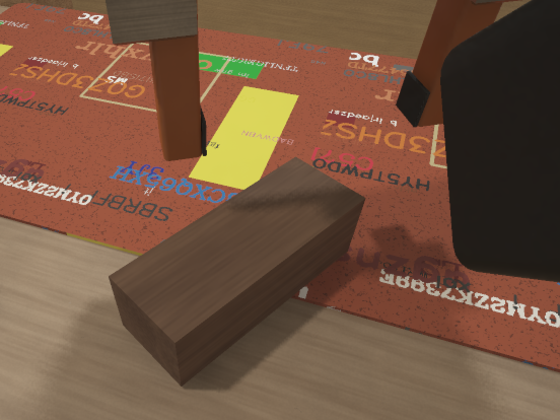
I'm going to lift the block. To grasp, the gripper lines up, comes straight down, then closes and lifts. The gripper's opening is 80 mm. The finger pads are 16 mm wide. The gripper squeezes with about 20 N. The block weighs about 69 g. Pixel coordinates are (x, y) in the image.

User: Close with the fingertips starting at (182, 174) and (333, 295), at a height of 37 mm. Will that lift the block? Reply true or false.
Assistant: false
